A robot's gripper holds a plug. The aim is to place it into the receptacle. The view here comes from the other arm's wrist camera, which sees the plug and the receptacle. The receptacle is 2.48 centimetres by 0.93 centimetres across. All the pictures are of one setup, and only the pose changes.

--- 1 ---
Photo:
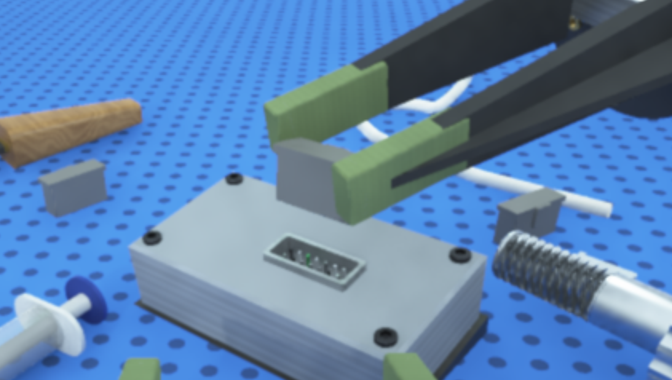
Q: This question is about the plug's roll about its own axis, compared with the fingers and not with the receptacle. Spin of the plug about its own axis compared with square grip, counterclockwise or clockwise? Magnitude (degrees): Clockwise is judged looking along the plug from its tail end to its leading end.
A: 19° counterclockwise
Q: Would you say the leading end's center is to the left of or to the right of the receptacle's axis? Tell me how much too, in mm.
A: 2 mm right
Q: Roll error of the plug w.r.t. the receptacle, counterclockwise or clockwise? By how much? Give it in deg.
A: 4° clockwise
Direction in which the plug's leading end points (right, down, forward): [-0.01, 0.86, 0.51]

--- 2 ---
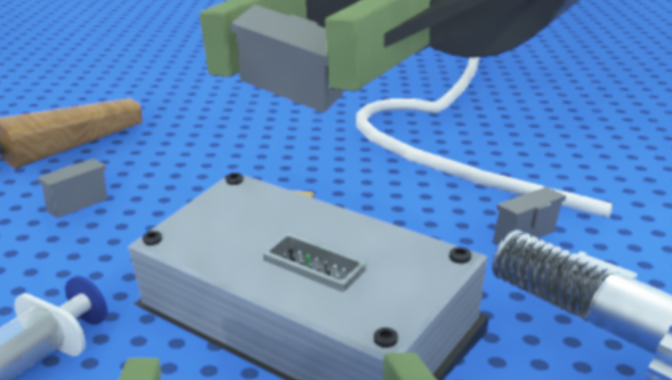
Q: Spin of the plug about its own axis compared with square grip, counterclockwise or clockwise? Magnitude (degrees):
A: 1° clockwise
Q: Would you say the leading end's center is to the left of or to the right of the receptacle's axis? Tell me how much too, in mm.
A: 3 mm left
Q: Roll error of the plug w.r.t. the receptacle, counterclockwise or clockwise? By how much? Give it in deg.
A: 2° counterclockwise
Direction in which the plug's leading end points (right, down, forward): [0.05, 0.61, 0.79]

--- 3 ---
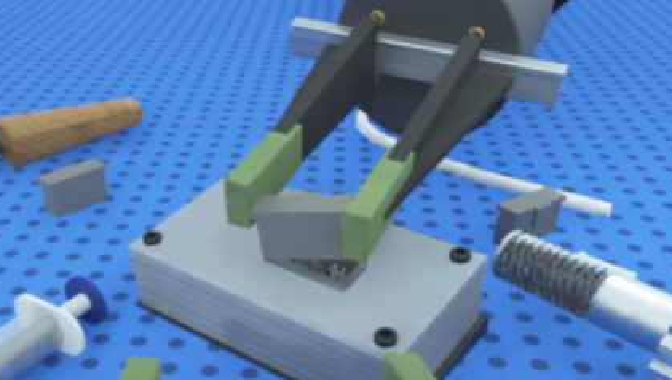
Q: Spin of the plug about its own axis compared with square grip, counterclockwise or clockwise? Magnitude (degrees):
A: 11° counterclockwise
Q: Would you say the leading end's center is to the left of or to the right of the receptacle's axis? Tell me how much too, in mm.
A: 1 mm left
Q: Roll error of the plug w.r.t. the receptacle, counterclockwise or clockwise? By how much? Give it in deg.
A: 22° counterclockwise
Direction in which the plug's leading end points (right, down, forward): [0.18, 0.78, 0.59]
